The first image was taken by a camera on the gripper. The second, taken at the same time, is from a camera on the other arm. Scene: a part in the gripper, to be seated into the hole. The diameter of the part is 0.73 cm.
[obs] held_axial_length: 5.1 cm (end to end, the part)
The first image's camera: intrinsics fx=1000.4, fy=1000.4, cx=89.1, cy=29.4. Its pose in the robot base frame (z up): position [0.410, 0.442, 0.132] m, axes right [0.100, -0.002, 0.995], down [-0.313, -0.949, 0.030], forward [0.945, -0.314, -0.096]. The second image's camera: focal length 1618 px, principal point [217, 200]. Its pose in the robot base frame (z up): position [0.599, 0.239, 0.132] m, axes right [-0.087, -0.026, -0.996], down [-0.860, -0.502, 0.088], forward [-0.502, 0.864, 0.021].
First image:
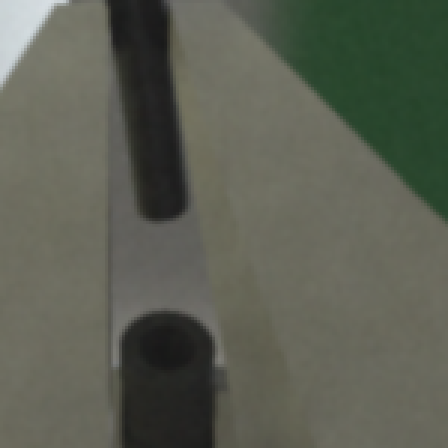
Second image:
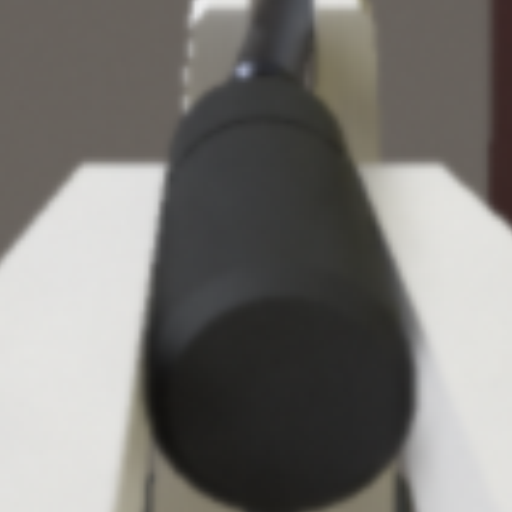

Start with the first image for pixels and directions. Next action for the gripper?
Tilt the part's rear end 6° to the right and 3° toward the viewer, pivoting on its tip. Shift the part 1 mm to the right and 1 mm away from the viewer. Then push it straight in.
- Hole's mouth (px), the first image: [167, 346]
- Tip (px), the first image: [162, 209]
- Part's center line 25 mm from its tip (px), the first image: [141, 47]
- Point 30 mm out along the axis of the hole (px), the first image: [170, 193]
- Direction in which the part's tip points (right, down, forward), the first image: [0.14, 0.87, 0.48]
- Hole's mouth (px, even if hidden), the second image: [258, 162]
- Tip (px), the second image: [261, 98]
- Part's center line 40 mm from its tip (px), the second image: [288, 9]
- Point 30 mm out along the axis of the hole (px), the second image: [250, 85]
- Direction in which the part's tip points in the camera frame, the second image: [-0.11, 0.33, -0.94]
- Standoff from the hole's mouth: 28 mm
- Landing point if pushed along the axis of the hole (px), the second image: [270, 173]
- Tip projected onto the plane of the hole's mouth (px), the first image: [161, 351]
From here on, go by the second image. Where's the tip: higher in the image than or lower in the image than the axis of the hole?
Lower
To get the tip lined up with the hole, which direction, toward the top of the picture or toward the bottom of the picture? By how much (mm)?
Up, 1 mm
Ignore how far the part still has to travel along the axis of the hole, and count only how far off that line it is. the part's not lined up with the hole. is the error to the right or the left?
to the right
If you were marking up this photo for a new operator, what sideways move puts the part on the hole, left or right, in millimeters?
Left, 1 mm
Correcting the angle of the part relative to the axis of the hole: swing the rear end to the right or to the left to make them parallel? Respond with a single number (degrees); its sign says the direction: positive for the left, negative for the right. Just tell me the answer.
6
